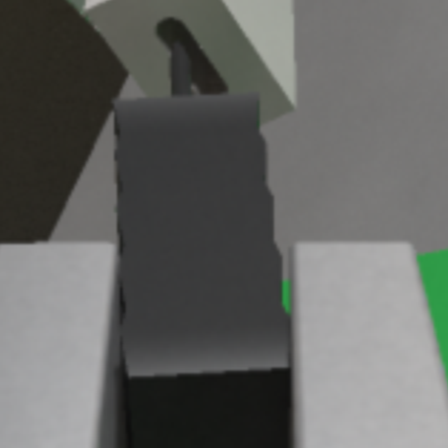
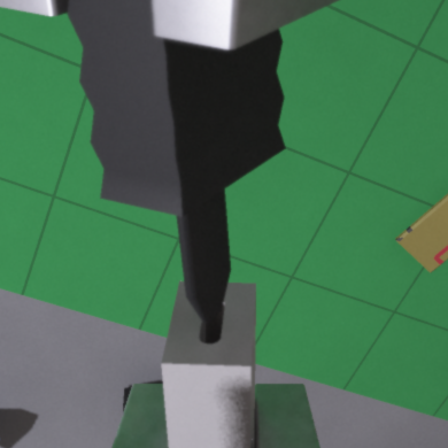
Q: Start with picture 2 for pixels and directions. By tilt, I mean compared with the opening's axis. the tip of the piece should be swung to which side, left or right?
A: left
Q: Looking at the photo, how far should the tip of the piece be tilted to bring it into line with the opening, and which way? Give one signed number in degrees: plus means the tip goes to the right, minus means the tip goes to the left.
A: -3°
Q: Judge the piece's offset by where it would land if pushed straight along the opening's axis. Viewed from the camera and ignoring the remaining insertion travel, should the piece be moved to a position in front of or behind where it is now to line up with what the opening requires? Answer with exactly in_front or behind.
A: behind
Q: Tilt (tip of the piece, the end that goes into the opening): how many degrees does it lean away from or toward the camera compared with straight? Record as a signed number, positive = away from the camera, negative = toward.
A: -4°
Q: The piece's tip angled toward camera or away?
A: toward
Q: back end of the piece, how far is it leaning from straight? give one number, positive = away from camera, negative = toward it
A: +4°
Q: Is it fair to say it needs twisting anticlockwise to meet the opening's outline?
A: Yes
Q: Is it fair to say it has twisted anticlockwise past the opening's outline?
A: No
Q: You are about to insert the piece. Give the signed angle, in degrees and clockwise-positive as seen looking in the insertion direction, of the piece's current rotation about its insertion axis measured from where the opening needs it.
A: +29°
